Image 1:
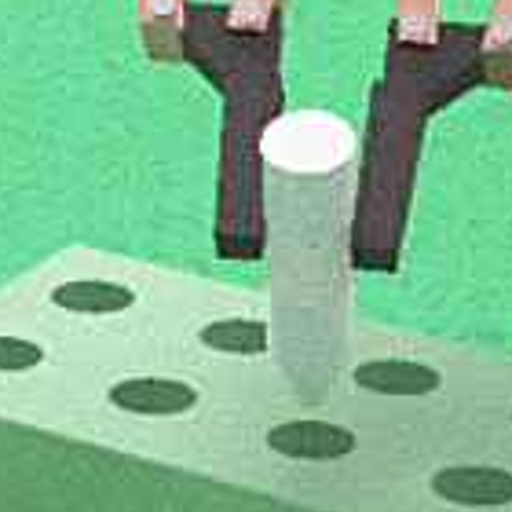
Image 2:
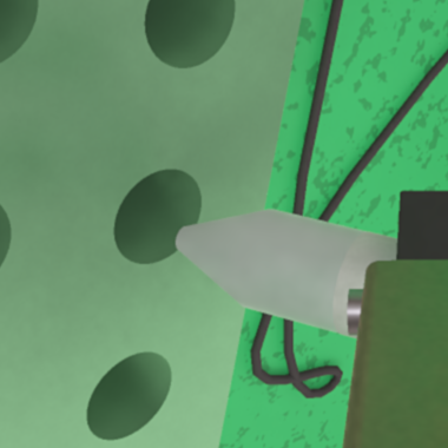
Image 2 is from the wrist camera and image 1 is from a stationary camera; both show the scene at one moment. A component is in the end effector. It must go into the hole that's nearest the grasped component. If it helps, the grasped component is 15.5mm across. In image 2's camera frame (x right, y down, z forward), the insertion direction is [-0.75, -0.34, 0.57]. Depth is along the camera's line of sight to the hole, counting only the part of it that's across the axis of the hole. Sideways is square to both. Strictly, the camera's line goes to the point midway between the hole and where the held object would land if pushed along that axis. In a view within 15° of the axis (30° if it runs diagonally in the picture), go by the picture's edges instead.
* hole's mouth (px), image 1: x=311, y=440
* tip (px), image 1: x=312, y=401
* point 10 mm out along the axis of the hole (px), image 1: x=314, y=389
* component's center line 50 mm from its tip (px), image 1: x=309, y=188
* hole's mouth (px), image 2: x=159, y=216
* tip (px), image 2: x=182, y=238
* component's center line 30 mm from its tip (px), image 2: x=355, y=282
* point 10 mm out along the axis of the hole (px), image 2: x=197, y=241
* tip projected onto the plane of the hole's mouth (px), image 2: x=156, y=220
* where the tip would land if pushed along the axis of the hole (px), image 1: x=310, y=438

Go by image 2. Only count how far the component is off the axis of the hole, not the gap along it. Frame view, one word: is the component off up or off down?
down

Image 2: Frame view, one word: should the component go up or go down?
up

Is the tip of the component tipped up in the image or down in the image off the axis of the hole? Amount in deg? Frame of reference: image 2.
down, 15.8°

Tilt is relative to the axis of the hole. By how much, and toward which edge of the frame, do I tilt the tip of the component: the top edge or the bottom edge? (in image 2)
15.8° toward the top edge

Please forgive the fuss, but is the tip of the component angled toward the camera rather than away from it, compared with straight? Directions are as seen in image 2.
Yes

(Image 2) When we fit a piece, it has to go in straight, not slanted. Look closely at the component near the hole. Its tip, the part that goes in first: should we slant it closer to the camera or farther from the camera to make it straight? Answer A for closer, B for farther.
B

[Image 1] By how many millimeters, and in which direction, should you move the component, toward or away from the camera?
0.8 mm toward the camera

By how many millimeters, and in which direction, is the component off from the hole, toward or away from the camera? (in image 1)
0.8 mm away from the camera
